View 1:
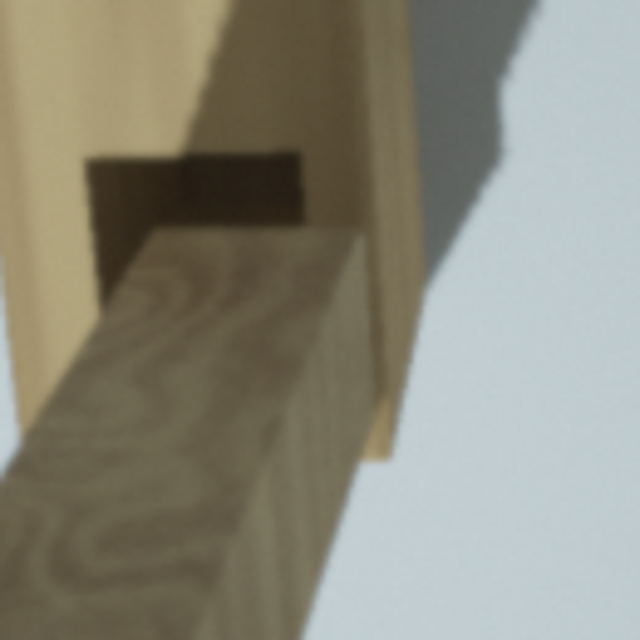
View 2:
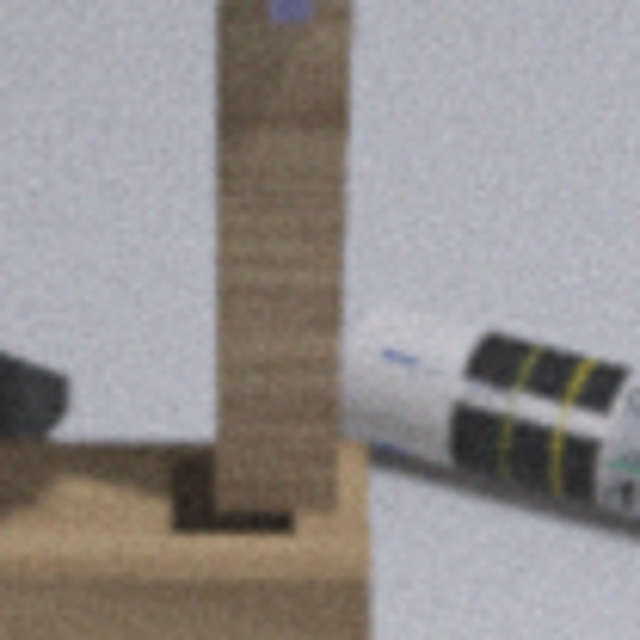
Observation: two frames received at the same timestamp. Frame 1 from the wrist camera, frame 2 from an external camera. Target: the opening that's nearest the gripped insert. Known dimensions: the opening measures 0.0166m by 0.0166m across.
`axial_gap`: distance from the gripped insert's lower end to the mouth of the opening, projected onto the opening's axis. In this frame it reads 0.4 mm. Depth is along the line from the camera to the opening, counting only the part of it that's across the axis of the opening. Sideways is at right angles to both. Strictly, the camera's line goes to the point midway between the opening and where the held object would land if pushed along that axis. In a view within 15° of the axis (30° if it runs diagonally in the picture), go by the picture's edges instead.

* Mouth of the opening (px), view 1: [201, 257]
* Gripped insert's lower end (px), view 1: [266, 326]
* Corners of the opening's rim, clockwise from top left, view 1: [82, 156], [301, 150], [316, 354], [103, 360]
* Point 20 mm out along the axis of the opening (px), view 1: [158, 350]
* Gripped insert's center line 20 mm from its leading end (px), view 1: [219, 426]
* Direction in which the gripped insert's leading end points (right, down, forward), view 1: [0.02, -0.34, 0.94]
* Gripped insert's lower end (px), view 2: [274, 473]
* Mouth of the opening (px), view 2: [232, 496]
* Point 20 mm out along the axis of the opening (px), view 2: [233, 371]
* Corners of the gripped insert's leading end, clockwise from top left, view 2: [213, 435], [333, 436], [337, 511], [214, 511]
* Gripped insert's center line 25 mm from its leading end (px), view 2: [277, 320]
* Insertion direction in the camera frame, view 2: [-0.04, 0.77, 0.63]
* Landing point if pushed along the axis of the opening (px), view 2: [274, 475]
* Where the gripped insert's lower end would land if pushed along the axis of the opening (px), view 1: [266, 324]
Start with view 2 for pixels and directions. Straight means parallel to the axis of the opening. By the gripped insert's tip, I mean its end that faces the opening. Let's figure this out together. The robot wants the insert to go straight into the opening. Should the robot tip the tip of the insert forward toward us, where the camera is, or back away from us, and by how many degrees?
Forward toward us, 2 degrees.
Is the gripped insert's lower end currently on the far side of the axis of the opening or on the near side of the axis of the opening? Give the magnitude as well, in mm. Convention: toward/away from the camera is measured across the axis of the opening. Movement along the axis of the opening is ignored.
Far side, 4.7 mm
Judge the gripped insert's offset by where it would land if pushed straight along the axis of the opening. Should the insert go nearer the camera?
Yes
